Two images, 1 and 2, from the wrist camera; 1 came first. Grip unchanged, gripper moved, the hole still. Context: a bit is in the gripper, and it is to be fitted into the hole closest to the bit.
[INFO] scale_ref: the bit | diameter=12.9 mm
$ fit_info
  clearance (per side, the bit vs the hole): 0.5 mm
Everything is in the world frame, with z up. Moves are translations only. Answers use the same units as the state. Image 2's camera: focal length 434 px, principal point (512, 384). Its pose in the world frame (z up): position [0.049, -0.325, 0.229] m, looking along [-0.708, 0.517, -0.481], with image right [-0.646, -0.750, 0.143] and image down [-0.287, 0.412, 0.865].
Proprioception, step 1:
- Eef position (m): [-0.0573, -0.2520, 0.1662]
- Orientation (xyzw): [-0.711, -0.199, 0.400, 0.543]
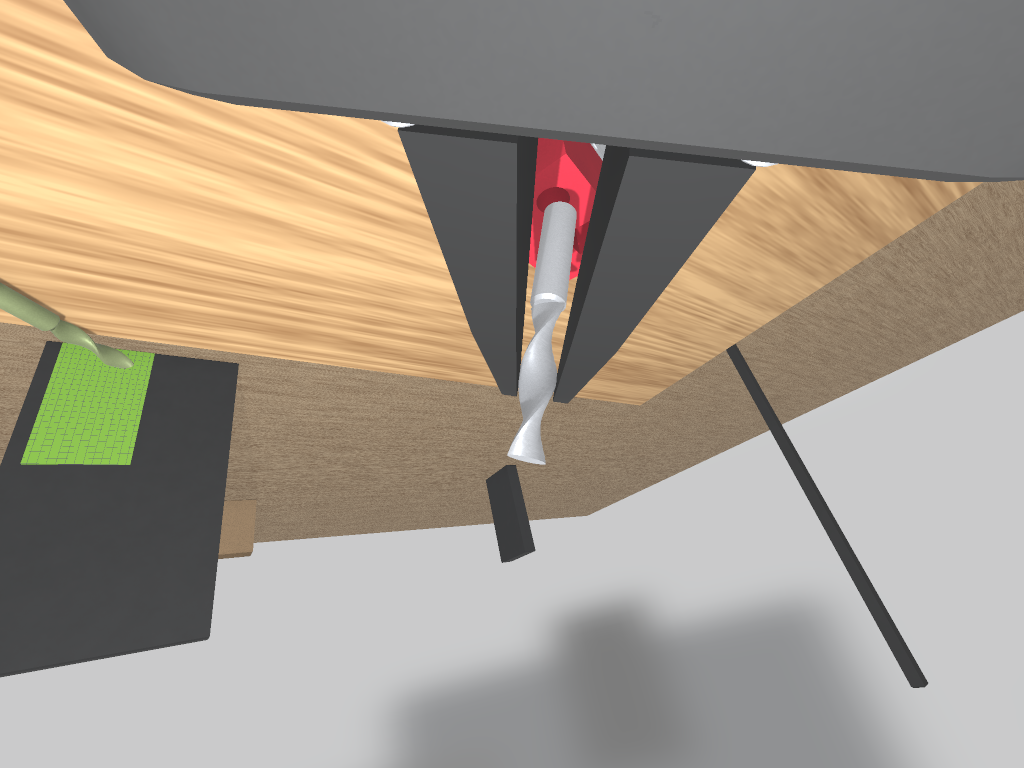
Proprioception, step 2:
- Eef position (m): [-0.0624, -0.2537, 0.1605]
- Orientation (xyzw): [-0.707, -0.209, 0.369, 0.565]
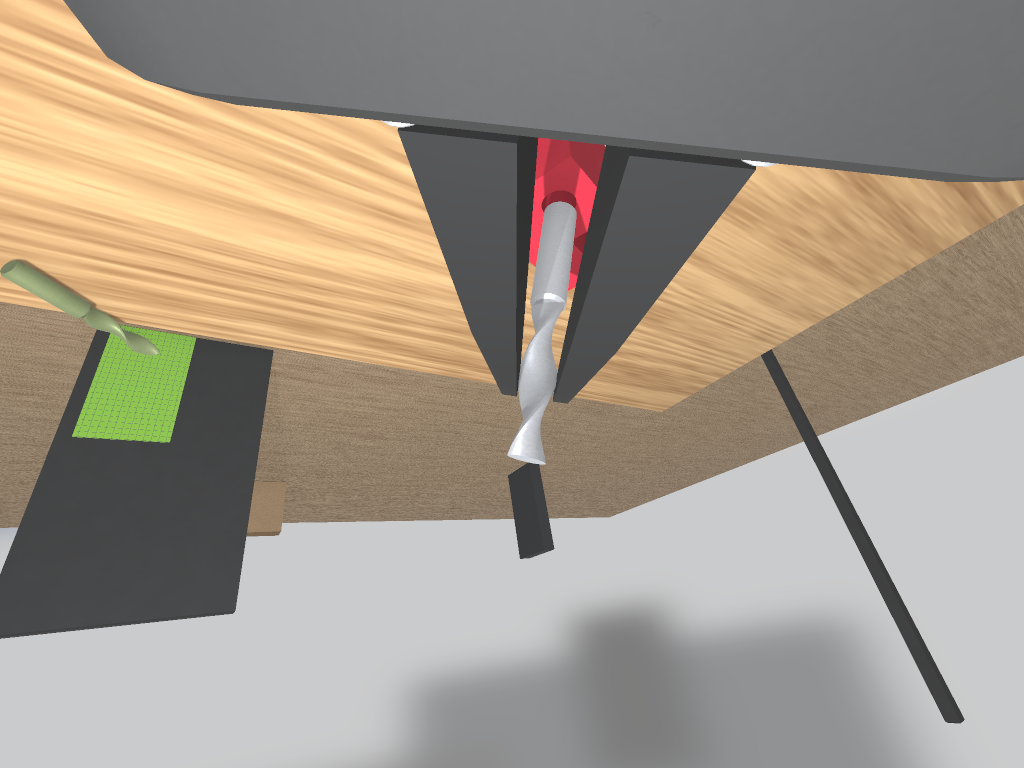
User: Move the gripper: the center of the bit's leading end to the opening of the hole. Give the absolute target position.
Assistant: [-0.0612, -0.2544, 0.1576]
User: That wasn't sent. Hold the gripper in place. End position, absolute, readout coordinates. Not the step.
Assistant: [-0.0624, -0.2537, 0.1605]
